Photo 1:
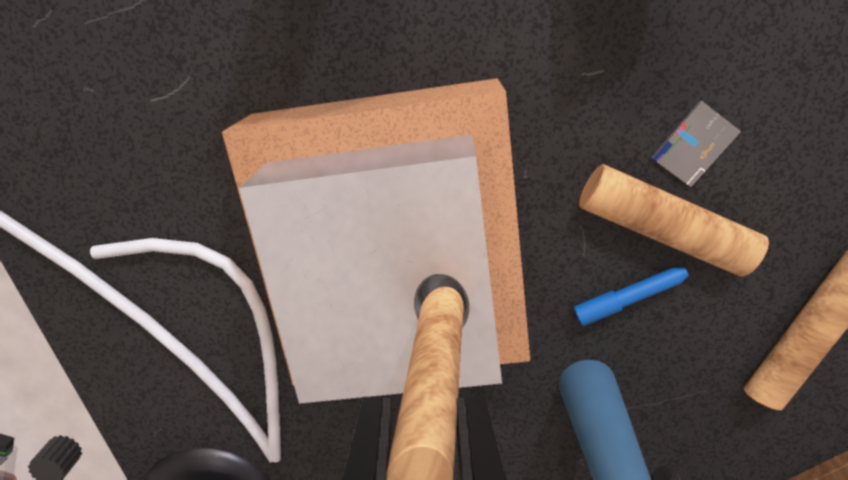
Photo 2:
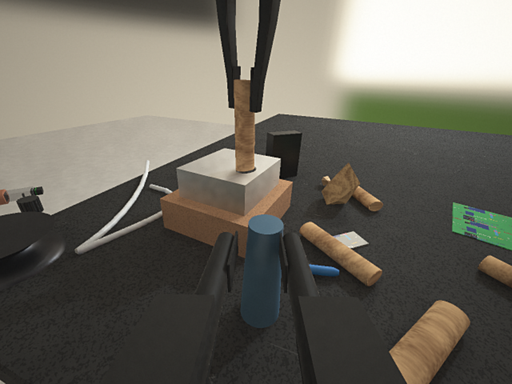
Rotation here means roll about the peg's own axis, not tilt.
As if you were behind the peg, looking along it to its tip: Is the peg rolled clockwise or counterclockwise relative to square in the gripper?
Clockwise
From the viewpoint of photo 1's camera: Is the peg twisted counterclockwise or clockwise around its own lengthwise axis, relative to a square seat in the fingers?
Clockwise
